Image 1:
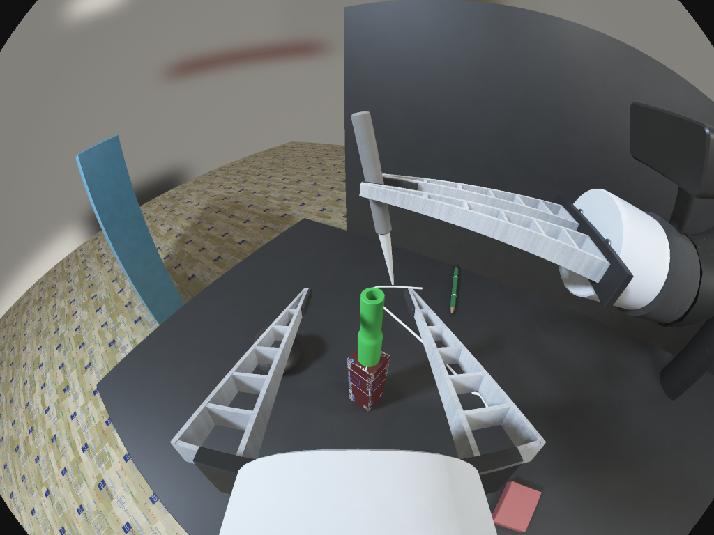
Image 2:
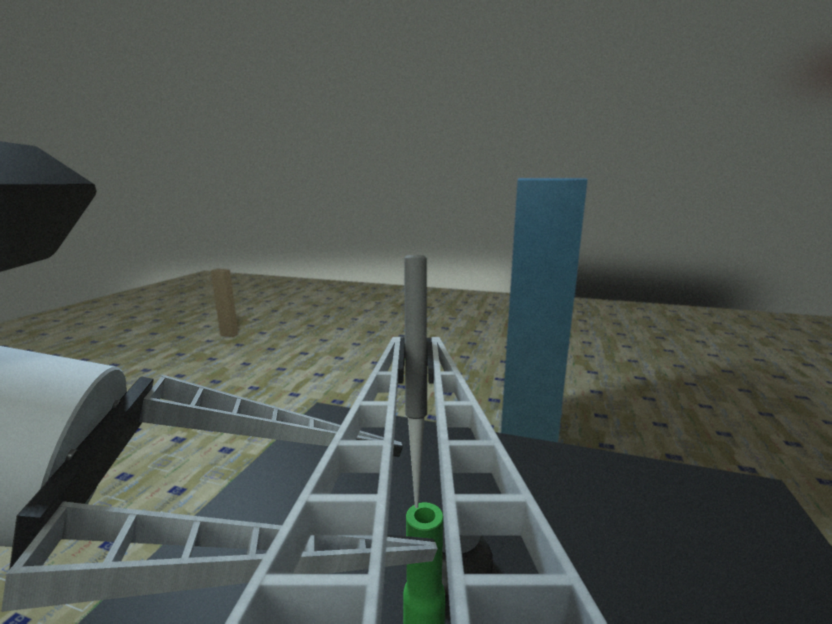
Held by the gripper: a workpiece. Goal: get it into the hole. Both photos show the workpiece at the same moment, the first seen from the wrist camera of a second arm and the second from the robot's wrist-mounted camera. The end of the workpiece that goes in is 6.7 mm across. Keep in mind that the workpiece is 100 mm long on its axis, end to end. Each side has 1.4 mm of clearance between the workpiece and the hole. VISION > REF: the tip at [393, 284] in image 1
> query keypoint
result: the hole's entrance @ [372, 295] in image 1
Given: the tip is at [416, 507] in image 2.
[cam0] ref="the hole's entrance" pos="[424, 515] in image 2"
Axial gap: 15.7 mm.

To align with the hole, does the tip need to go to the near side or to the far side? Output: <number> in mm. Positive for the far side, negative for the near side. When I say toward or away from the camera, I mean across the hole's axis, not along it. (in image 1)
4.8

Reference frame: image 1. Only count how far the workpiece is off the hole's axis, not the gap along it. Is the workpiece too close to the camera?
Yes.

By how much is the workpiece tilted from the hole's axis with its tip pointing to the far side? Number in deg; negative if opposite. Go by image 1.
-1.0

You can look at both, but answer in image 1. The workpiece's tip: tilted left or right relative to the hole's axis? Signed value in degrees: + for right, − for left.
12.3

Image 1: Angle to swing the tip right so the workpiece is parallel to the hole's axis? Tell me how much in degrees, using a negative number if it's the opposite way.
-12.3

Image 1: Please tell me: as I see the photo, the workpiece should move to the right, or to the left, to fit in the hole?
To the left

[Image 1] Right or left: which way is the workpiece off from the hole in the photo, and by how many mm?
Right, 12.3 mm
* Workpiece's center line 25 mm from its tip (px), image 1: [387, 250]
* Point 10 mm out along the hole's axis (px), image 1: [373, 284]
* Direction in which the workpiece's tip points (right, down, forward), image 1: [0.21, 0.78, 0.59]
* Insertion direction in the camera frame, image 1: [0.00, 0.77, 0.64]
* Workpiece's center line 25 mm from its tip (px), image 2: [416, 446]
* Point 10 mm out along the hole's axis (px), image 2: [424, 496]
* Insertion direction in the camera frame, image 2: [0.00, 0.96, 0.29]
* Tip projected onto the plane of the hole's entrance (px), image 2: [416, 538]
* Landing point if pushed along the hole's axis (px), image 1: [390, 302]

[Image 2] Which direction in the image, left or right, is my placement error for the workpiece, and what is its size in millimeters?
Left, 3.4 mm

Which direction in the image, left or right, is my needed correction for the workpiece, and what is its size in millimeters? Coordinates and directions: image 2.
Right, 3.4 mm
